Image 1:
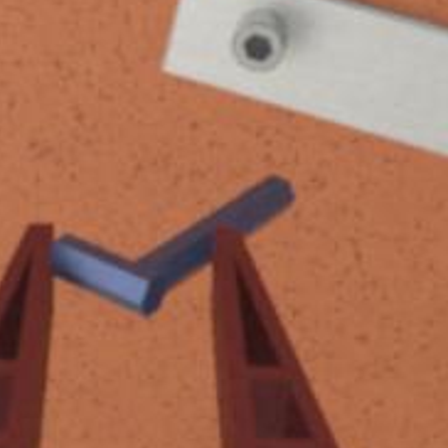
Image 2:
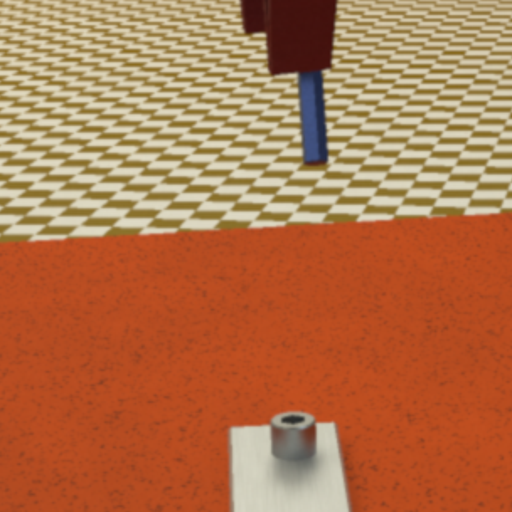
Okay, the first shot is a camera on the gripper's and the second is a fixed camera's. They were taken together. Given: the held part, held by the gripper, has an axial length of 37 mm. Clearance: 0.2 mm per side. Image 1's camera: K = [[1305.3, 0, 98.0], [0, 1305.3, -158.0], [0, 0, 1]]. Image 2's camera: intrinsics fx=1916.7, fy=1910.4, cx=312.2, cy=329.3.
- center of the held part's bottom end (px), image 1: [280, 191]
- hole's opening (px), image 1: [257, 47]
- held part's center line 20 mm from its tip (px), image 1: [201, 244]
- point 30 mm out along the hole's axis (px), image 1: [236, 120]
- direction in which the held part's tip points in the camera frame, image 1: [0.62, -0.13, 0.77]
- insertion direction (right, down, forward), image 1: [0.23, -0.25, 0.94]
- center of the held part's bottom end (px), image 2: [316, 164]
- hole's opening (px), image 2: [292, 419]
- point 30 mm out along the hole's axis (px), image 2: [288, 288]
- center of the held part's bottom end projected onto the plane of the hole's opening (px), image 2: [324, 433]
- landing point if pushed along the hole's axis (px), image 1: [313, 30]
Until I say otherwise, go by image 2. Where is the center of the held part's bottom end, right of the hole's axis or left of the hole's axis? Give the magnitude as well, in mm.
6.7 mm right
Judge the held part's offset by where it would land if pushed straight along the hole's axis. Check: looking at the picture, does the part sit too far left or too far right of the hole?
Too far right
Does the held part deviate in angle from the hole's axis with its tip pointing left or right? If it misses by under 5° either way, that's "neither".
neither
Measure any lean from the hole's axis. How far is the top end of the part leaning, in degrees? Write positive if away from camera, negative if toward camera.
+25°
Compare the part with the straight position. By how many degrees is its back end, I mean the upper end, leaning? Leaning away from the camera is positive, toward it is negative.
+25°
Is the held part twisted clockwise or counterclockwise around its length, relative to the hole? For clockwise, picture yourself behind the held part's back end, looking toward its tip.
counterclockwise
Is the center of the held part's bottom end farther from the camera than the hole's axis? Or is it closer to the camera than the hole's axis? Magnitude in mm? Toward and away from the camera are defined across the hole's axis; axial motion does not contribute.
8.6 mm closer
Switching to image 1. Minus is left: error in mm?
9.0 mm
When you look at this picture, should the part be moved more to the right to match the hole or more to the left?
left
